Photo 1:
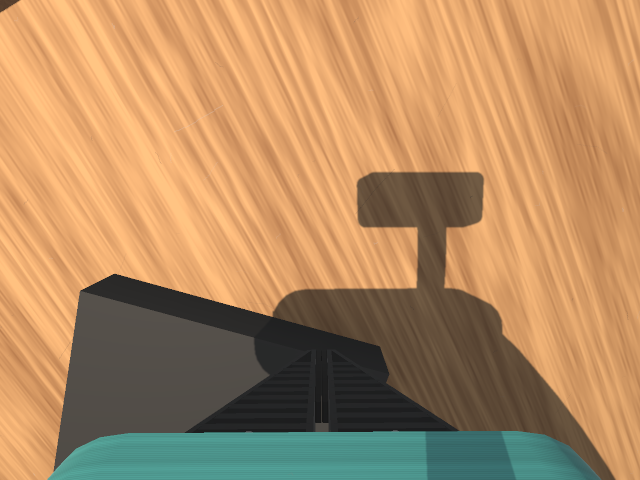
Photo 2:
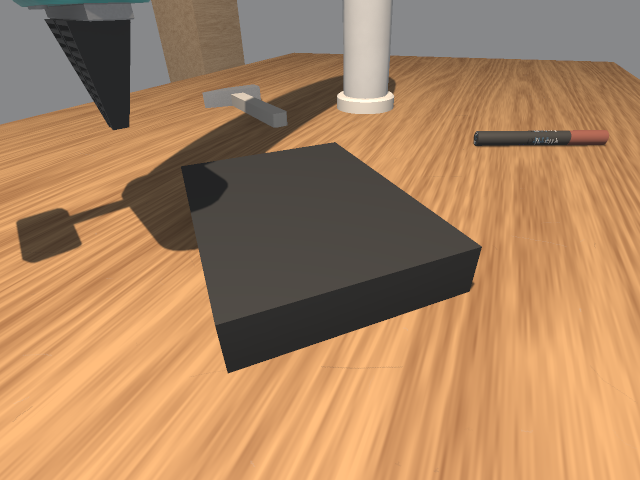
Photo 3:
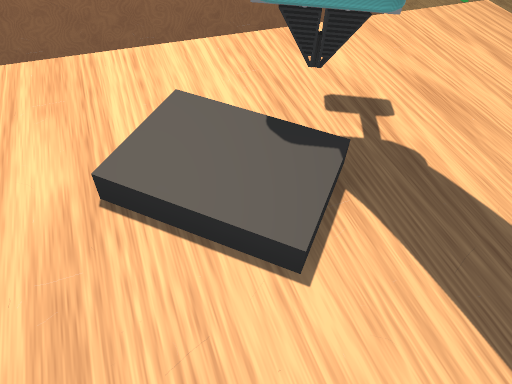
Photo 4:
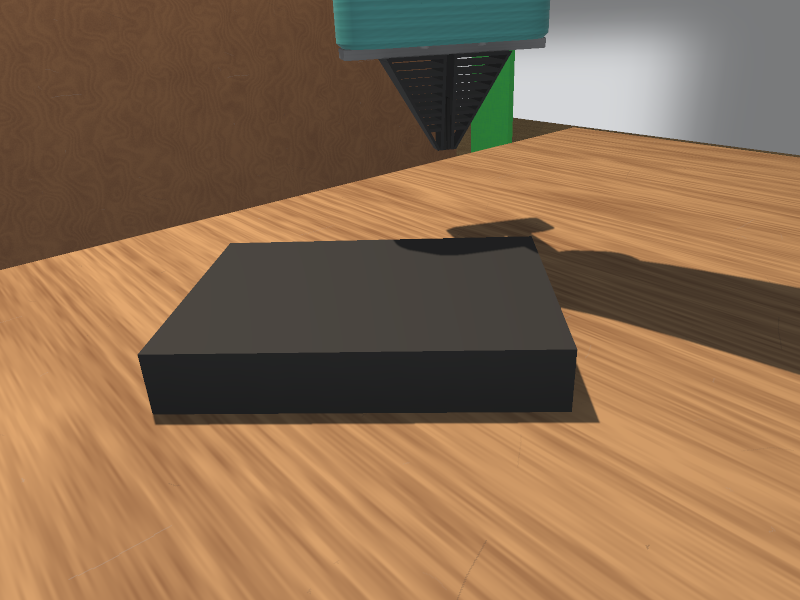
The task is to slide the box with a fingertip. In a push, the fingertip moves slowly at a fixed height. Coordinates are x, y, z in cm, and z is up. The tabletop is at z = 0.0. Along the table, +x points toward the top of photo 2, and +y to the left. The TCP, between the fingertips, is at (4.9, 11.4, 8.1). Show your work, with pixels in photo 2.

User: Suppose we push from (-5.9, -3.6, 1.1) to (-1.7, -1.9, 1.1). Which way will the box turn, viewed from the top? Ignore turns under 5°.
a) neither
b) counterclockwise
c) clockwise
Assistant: Center of mass: (299, 218)
Path: (384, 341) to (341, 282)
The line of the push goes through the center of mass.
That leaves almost no lever to turn it.
Answer: a
